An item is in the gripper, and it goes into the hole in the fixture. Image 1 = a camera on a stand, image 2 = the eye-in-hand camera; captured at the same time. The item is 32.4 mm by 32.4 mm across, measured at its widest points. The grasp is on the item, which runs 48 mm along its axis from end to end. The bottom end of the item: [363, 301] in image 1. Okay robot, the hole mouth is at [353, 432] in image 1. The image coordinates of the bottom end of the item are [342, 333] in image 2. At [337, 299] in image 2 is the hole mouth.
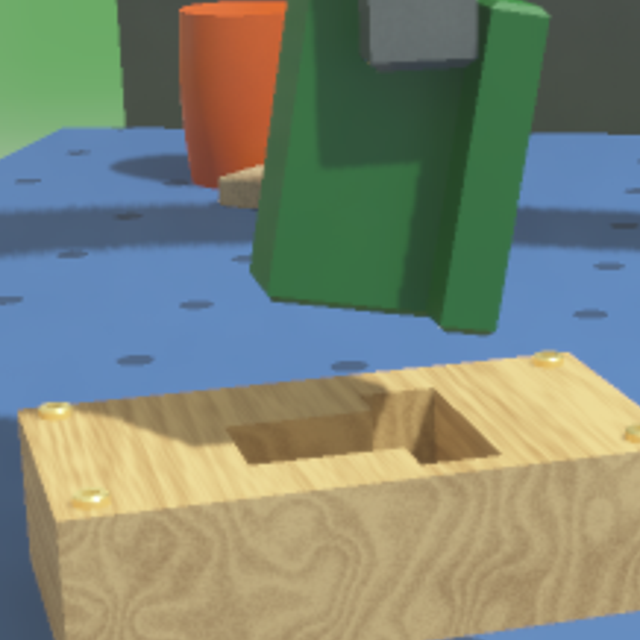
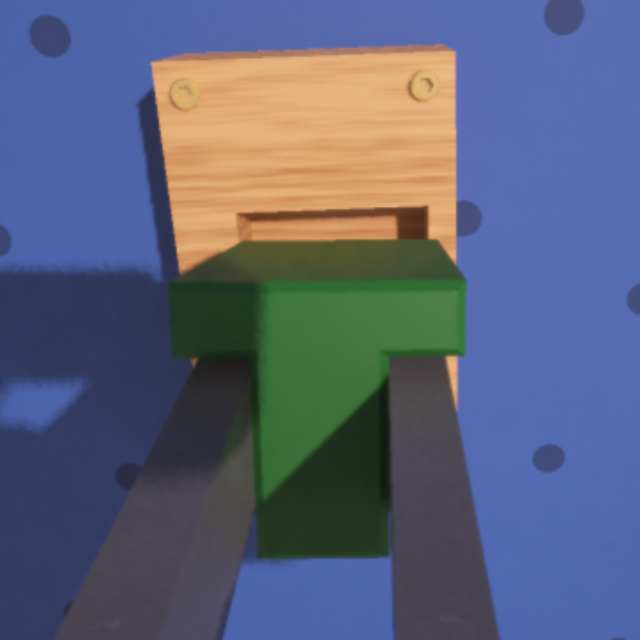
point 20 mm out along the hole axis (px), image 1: [348, 306]
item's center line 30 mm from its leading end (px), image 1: [393, 103]
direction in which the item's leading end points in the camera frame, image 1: [-0.17, 0.95, 0.25]
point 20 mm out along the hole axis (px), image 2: [332, 340]
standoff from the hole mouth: 21 mm
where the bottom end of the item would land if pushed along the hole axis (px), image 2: [347, 291]
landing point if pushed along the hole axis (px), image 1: [367, 435]
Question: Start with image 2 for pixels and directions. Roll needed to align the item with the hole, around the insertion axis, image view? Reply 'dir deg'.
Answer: ccw 2
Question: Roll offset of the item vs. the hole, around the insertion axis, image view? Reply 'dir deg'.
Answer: cw 2
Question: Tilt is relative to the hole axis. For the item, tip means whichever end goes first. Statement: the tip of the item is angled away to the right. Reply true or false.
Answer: true
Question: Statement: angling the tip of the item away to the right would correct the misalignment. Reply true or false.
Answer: false
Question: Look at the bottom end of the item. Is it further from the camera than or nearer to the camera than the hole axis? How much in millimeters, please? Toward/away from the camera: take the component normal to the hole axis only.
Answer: nearer, 2 mm
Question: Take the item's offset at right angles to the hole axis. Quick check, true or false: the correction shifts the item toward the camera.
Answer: False
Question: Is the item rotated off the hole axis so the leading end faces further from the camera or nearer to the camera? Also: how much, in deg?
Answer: further, 11 degrees
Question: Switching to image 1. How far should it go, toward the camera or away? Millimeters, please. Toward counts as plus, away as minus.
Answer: -1 mm
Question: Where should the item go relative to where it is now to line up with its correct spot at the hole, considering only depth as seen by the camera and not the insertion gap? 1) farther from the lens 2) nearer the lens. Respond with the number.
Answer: 1
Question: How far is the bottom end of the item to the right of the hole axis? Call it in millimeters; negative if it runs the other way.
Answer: +2
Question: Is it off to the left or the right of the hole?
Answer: right
